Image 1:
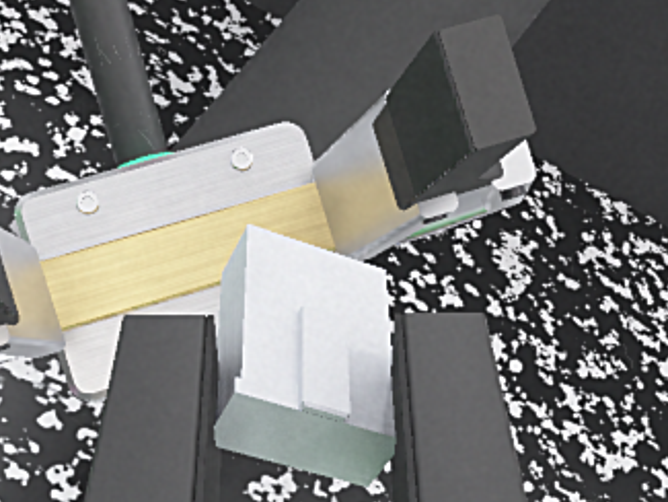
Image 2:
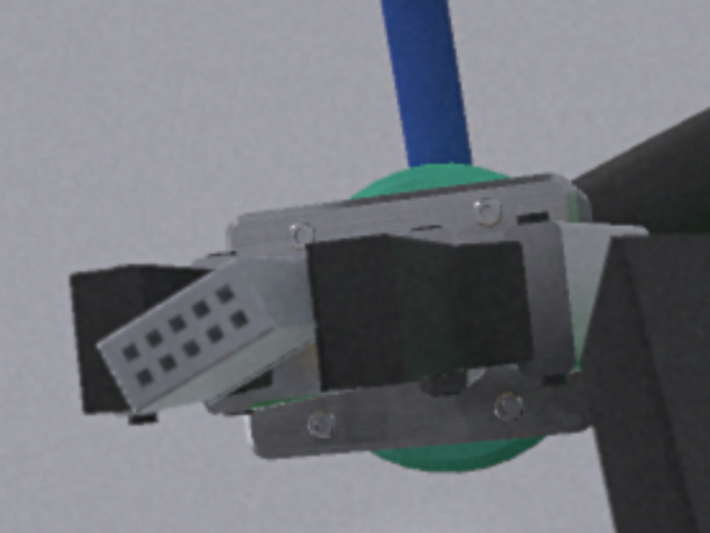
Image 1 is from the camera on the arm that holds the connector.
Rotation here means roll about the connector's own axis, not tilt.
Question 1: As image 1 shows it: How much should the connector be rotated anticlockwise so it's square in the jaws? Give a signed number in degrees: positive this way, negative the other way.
24
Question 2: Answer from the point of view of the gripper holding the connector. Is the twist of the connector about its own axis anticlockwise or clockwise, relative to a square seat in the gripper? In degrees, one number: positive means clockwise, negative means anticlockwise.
24
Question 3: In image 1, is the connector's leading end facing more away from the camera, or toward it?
Away
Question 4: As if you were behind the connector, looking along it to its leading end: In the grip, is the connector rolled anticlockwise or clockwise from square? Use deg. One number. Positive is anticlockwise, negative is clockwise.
-24
